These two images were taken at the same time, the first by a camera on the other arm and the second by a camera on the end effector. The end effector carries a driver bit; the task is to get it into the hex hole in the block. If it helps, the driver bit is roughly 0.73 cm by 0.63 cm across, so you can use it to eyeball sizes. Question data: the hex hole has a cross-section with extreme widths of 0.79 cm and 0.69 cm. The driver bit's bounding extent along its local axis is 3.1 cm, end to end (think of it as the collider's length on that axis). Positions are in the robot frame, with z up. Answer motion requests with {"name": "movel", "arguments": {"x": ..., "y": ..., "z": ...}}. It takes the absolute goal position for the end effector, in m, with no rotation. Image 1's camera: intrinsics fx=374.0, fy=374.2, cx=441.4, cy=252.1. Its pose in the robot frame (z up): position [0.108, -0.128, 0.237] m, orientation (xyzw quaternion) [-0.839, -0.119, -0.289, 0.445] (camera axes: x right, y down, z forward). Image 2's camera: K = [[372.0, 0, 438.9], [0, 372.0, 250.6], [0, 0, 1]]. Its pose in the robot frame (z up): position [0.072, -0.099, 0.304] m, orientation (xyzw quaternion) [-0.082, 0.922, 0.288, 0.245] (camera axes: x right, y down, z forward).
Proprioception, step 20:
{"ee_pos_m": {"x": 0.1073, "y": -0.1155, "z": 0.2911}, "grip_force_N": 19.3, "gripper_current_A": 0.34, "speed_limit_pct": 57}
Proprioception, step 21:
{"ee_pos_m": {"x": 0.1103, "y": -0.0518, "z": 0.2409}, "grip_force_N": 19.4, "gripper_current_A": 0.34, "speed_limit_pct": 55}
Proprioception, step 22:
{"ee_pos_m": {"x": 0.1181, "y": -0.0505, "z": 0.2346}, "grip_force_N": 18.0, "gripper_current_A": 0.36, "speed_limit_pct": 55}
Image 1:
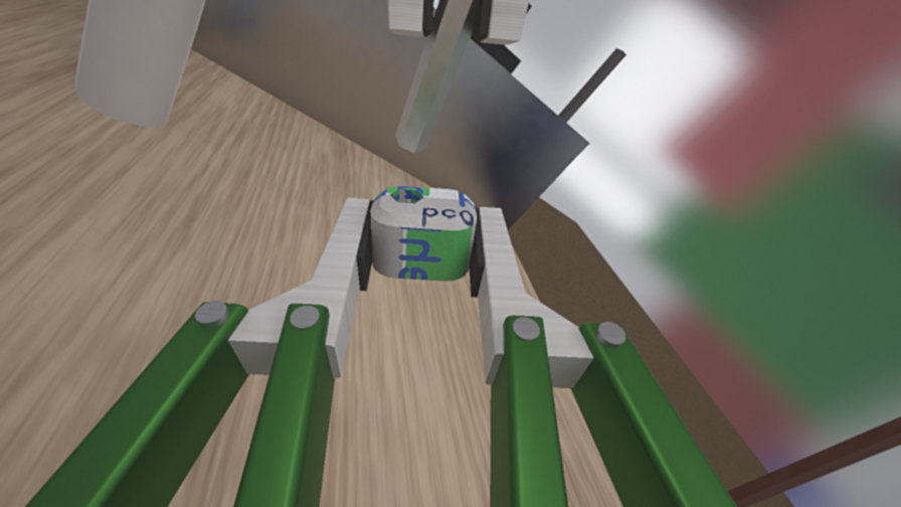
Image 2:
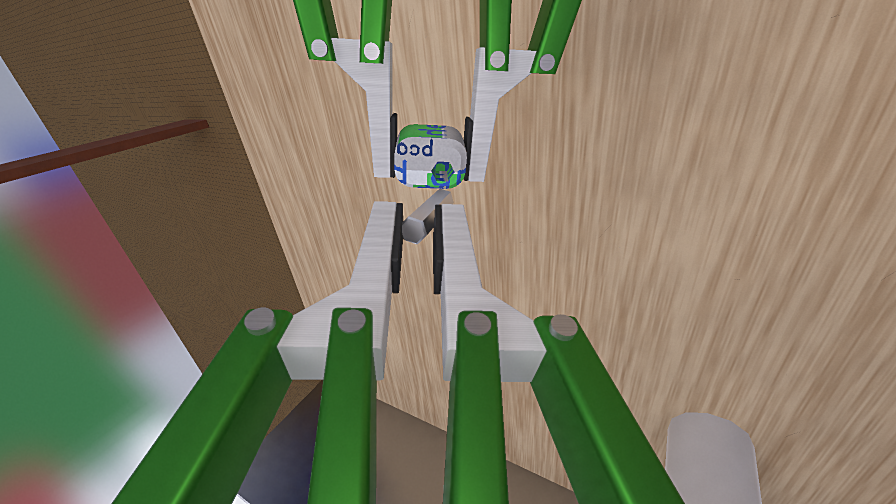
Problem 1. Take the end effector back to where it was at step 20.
{"name": "movel", "arguments": {"x": 0.1073, "y": -0.1155, "z": 0.2911}}
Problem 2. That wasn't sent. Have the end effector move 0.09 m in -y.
{"name": "movel", "arguments": {"x": 0.1181, "y": -0.1405, "z": 0.2346}}
